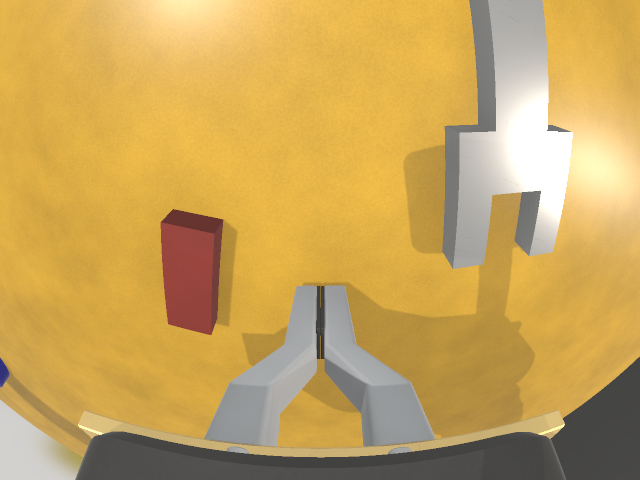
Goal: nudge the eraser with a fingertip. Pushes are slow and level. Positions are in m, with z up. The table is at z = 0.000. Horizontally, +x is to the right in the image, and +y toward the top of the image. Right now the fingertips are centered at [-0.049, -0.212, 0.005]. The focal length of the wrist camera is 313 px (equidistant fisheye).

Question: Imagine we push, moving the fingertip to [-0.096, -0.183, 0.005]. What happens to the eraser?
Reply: It slides, and turns counterclockwise by about 40° (seen from above).
